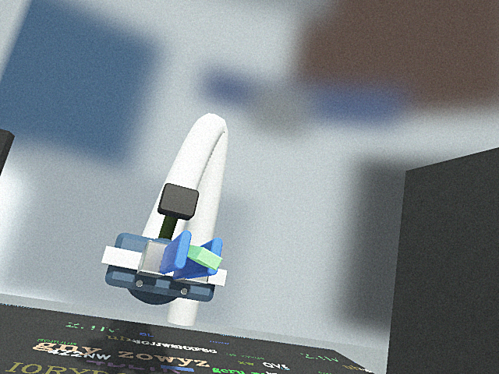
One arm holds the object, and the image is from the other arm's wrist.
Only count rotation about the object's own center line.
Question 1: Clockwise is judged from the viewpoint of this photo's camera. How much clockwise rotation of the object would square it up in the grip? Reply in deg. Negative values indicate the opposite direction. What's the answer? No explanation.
-17
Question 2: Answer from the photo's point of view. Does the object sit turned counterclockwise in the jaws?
No
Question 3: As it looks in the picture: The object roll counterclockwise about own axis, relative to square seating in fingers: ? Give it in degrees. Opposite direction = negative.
-17
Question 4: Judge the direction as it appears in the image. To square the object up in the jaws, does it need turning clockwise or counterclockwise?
Counterclockwise
